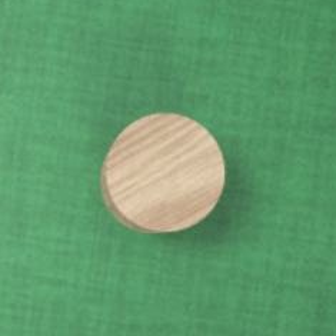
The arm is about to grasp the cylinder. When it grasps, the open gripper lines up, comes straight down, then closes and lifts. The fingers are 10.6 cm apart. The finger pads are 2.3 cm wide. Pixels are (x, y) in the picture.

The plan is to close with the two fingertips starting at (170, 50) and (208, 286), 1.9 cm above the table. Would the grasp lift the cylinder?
Yes
